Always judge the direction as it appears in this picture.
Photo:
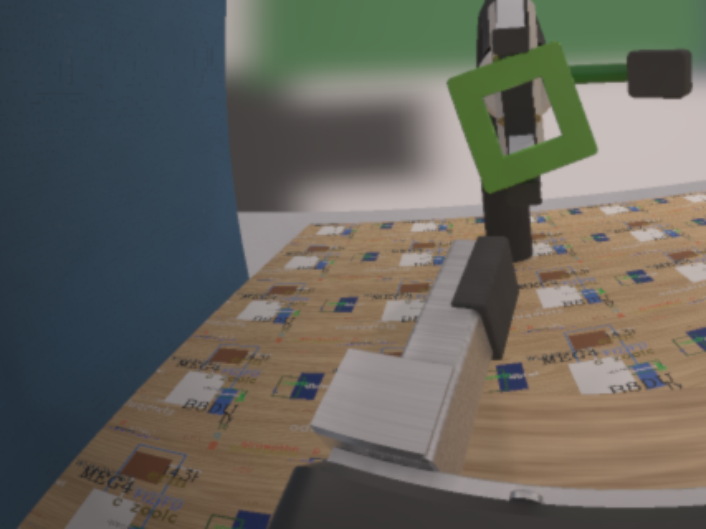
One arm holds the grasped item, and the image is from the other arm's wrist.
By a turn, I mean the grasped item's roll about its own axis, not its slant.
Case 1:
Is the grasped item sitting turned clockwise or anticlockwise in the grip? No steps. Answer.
Anticlockwise

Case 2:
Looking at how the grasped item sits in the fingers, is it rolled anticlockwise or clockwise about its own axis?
Anticlockwise
